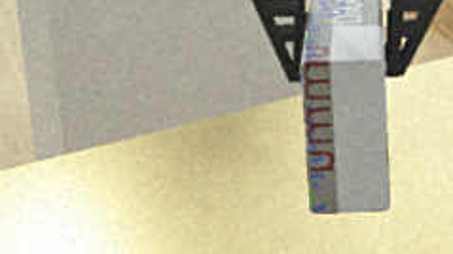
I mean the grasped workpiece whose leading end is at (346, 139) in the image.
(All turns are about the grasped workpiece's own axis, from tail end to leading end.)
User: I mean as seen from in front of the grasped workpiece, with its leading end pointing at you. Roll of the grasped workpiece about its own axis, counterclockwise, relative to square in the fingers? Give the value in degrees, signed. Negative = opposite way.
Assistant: +4
